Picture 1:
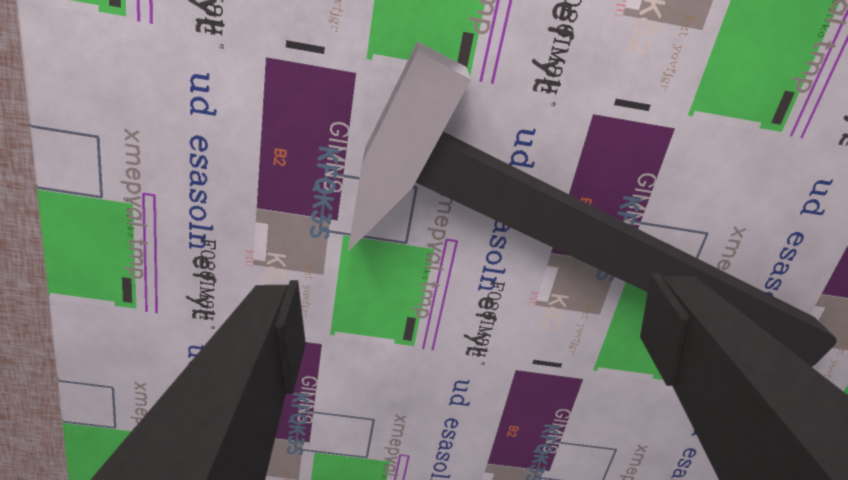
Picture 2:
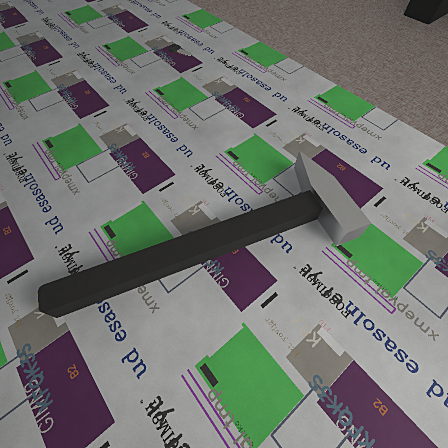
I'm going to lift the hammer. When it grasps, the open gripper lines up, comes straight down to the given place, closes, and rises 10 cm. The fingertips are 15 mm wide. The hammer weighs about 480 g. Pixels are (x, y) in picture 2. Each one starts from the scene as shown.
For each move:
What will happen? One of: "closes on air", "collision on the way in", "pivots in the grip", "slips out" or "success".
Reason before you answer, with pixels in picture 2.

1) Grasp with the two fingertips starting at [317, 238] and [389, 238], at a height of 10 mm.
Way in: clear.
The fingers overlap it by 16 mm from their tips.
They meet a corner or a slope.
That's too steep for friction to hold.
Answer: slips out

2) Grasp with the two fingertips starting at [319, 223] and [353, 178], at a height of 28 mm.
Way in: clear.
Between the pads: nothing. They close 2 mm short of it.
Answer: closes on air
